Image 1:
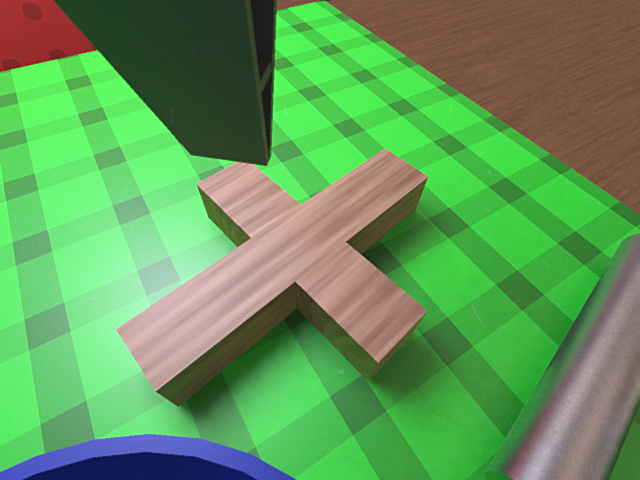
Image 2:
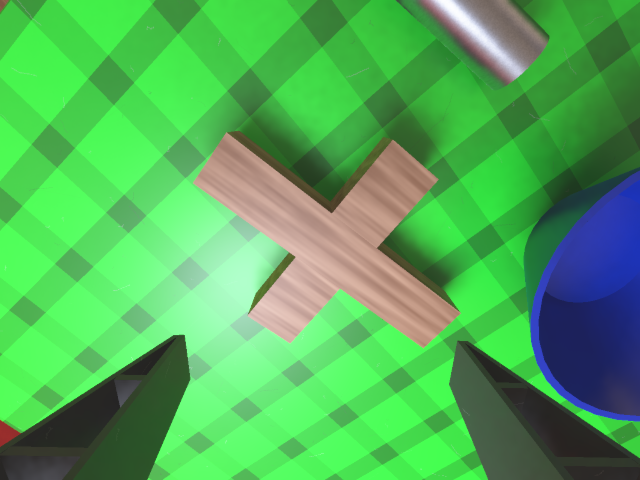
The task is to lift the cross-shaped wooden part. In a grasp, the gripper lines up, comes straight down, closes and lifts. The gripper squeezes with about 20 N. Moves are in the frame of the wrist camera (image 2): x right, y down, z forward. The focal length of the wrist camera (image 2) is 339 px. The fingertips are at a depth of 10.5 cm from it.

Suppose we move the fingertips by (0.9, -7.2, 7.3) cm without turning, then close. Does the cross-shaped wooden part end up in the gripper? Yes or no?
No

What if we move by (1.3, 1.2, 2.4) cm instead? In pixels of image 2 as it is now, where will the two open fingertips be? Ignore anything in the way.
(247, 368) and (463, 372)

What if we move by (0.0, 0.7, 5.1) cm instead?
(231, 334) and (409, 338)

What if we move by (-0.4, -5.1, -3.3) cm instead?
(104, 168) and (494, 178)

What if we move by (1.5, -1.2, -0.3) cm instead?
(235, 321) and (507, 327)

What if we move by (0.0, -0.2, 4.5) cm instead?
(227, 317) and (413, 321)

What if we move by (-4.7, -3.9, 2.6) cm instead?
(90, 232) and (303, 238)

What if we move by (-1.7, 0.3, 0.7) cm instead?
(145, 359) and (393, 364)

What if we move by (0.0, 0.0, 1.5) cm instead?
(204, 342) and (436, 347)
